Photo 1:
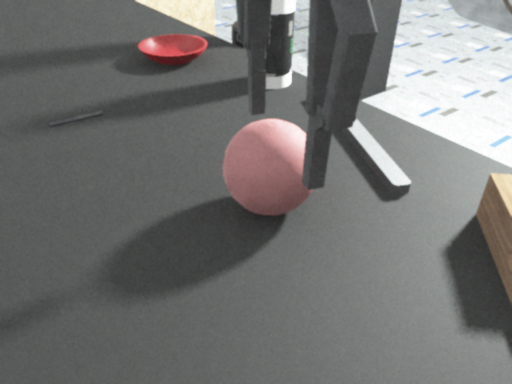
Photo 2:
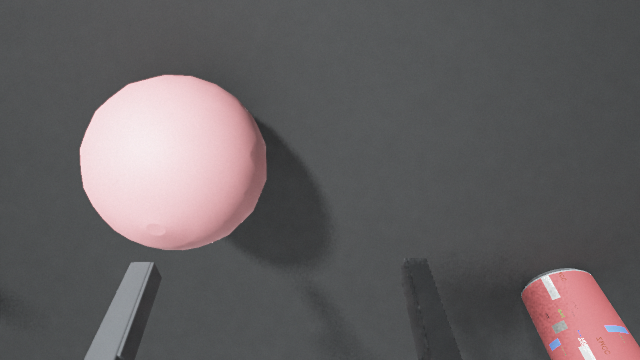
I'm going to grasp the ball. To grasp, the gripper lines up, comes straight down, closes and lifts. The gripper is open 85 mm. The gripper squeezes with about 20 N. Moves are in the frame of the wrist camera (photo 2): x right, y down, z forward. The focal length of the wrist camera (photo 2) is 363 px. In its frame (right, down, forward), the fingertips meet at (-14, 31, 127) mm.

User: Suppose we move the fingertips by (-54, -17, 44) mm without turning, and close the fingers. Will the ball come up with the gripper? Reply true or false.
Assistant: false
